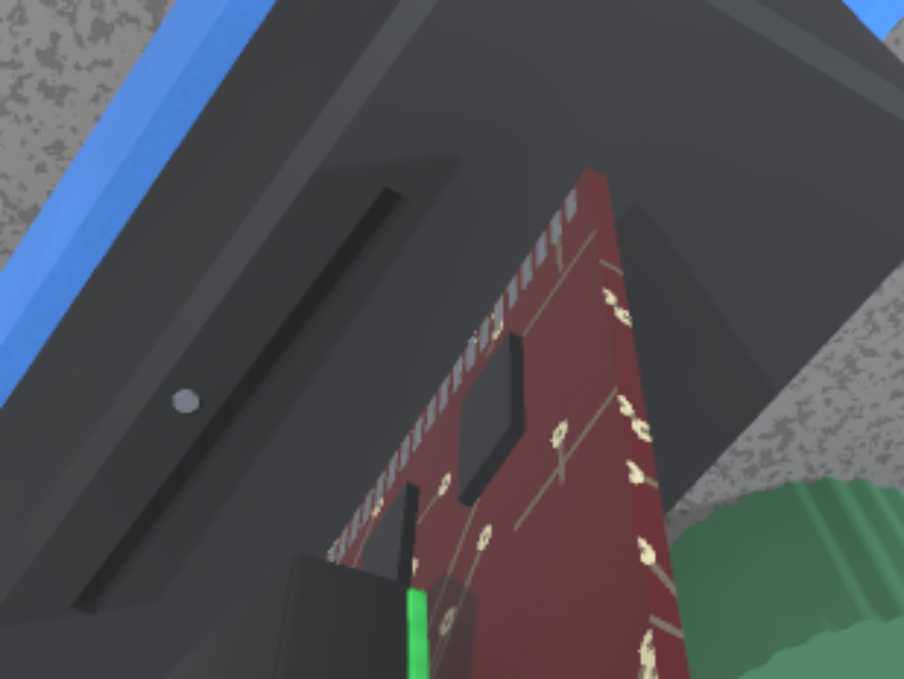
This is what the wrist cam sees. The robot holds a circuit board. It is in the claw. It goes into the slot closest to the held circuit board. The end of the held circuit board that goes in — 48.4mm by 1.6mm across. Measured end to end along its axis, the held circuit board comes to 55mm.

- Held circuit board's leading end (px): (429, 418)
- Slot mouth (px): (229, 417)
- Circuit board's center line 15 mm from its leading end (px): (418, 552)
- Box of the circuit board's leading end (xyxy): [280, 171, 602, 632]
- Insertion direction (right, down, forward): [-0.10, -0.44, 0.89]
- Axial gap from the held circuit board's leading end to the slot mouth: 5.9 mm
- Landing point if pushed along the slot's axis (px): (418, 367)
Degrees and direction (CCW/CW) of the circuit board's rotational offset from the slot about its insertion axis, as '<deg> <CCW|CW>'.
5 CCW
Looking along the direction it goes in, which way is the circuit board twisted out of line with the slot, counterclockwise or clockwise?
It's twisted 5° counterclockwise out of line.
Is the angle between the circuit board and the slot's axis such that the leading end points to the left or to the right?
Right
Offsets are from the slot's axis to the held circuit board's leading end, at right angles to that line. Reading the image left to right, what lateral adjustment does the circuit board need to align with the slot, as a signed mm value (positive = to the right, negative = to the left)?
-15.6 mm
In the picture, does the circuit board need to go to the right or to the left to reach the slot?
It needs to go to the left.
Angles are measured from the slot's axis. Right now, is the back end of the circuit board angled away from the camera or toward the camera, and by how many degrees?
Toward the camera, 9 degrees
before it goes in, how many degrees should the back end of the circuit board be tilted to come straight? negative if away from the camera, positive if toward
-9°
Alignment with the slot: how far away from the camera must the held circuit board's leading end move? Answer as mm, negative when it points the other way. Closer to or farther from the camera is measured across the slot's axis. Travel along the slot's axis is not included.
2.4
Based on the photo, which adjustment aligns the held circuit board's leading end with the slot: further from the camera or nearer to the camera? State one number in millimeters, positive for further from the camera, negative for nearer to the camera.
2.4
